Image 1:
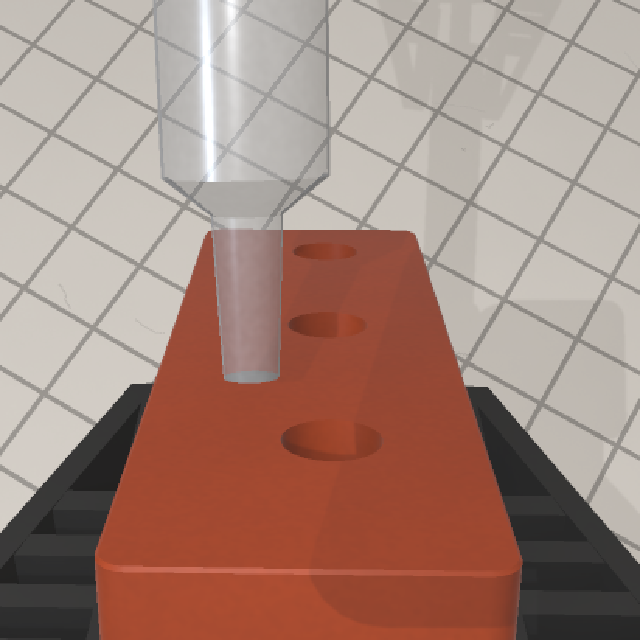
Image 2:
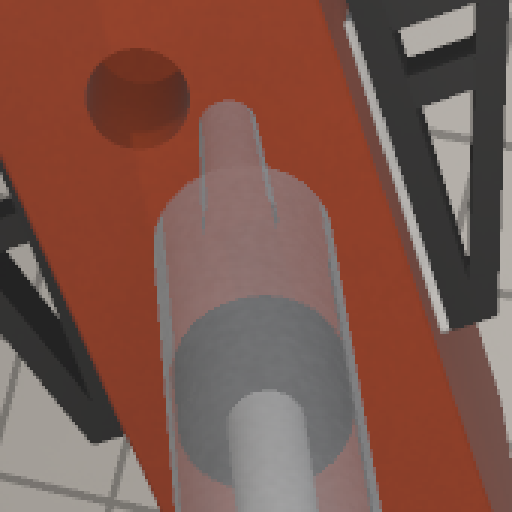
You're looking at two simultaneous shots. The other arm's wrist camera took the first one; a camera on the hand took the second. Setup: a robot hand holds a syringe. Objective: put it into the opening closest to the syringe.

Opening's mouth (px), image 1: x=331, y=439
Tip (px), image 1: x=251, y=376
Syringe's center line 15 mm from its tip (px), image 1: x=246, y=191
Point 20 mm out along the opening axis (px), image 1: x=336, y=194
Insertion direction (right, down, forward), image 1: [0.00, 0.92, 0.39]
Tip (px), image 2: x=227, y=127
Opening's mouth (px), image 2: x=137, y=99
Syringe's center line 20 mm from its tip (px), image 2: x=246, y=274
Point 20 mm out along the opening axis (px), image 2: x=128, y=211
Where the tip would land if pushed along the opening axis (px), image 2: x=227, y=104
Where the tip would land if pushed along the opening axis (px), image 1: x=252, y=424
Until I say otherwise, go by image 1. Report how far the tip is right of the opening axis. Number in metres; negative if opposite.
-0.0066
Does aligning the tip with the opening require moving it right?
Yes
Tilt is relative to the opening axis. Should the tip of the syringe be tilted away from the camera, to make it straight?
Yes
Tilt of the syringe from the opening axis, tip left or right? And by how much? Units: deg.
1° right
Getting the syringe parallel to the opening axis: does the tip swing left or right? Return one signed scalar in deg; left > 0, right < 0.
1
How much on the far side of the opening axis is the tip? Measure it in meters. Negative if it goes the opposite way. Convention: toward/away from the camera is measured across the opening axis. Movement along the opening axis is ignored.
0.0030
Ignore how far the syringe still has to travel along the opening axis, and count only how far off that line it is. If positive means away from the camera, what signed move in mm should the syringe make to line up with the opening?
-3.0 mm
